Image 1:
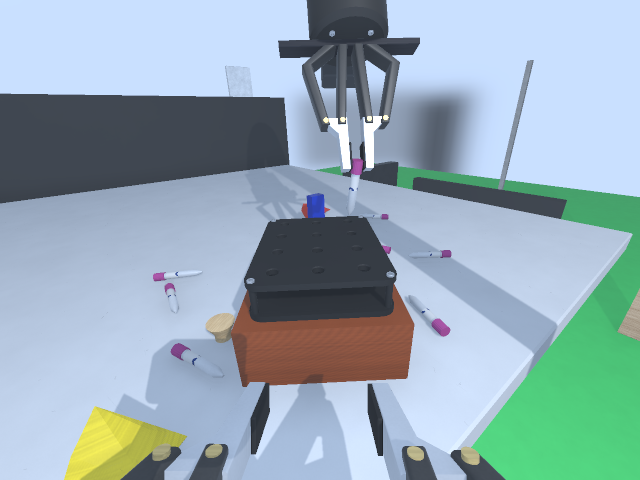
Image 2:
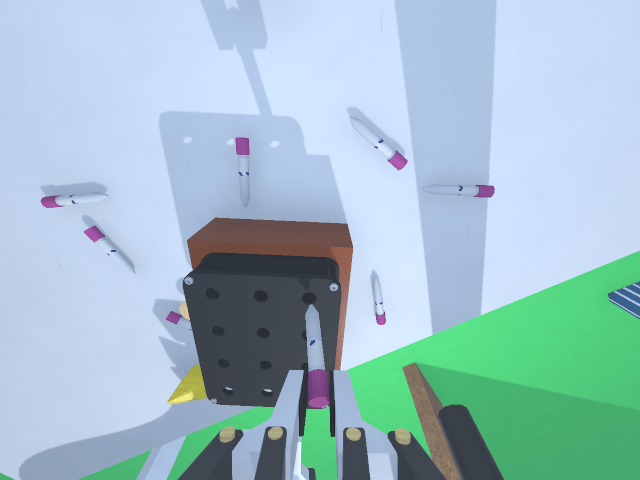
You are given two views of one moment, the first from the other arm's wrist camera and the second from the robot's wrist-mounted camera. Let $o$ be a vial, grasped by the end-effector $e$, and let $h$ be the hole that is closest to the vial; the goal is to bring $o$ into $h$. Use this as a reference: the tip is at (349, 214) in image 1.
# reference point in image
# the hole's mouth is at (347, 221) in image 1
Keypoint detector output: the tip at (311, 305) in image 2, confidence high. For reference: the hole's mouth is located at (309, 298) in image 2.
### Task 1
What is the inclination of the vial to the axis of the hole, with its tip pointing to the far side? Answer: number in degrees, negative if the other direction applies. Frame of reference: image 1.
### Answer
8

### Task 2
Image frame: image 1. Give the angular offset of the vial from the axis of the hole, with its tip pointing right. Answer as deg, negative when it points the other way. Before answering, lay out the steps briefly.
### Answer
Tip at (349, 214)
50 mm back along its center line: (356, 167)
If it were straight, that would be at (349, 165)
The difference has a component of 7.4 px right
At about 1.07 px/mm, that's 7.4 / 1.07 = 6.9 mm
Its rear end leans asin(6.9 / 50) = 8° that way, so its tip points left
=> -8

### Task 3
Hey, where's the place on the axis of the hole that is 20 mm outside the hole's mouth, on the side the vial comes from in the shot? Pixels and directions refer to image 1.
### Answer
(347, 202)

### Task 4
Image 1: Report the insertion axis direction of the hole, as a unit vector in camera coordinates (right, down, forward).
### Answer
[0.04, 0.91, 0.40]

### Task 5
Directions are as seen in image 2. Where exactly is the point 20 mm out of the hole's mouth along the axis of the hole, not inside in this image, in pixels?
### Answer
(307, 319)

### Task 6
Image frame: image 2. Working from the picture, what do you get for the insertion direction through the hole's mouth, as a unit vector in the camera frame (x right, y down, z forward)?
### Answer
[0.02, -0.41, 0.91]

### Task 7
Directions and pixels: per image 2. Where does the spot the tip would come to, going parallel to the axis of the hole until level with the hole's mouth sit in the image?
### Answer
(311, 298)

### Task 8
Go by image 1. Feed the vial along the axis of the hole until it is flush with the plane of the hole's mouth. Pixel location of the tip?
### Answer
(349, 221)
